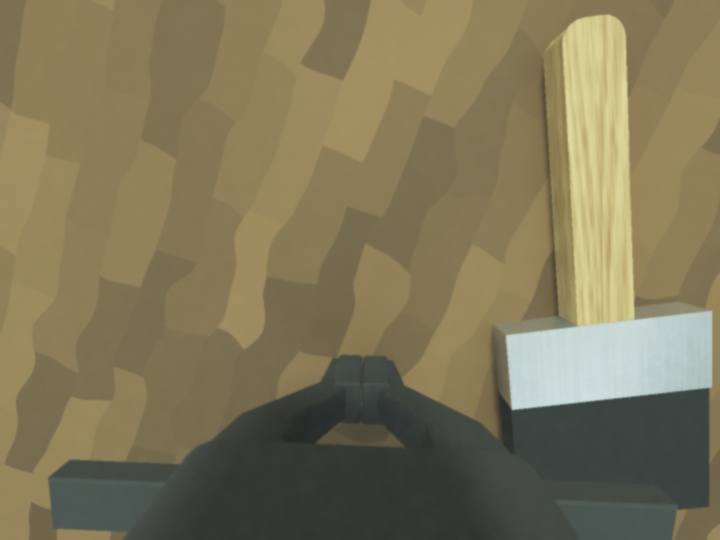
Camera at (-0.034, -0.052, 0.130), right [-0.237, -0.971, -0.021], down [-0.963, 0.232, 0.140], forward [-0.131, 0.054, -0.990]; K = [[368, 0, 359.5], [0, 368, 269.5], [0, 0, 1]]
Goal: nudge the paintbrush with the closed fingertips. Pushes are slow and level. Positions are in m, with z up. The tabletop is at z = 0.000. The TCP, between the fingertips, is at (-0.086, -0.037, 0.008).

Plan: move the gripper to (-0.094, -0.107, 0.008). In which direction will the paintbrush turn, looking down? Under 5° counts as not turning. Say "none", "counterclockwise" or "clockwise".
none

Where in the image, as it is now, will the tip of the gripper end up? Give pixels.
(564, 350)

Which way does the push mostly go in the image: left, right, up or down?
right

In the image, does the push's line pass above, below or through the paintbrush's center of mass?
Through it

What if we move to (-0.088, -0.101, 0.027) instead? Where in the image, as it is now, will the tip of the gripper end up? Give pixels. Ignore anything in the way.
(575, 357)
